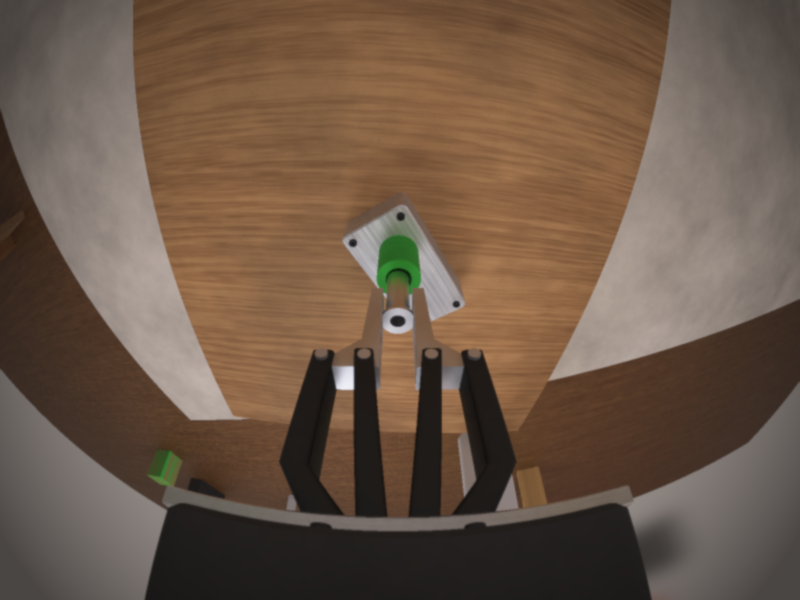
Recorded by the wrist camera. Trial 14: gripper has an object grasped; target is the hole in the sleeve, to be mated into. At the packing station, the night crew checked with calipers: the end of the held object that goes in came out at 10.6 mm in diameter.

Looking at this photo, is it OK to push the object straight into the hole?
Yes. It's lined up and straight, so slide it straight in.
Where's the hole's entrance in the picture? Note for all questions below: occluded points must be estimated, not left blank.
(398, 279)
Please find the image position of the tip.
(397, 279)
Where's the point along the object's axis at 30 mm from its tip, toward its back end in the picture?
(397, 319)
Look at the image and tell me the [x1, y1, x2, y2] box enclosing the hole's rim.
[385, 268, 411, 289]
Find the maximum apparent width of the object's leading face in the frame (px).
21 px
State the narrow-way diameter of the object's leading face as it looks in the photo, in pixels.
18 px
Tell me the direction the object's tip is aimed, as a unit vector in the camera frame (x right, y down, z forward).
[0.00, -0.61, 0.79]
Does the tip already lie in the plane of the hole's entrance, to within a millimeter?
Yes
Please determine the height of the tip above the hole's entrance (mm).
0 mm
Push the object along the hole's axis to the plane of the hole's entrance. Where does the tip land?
(397, 279)
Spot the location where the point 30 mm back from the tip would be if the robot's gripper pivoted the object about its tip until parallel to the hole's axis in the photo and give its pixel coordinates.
(397, 319)
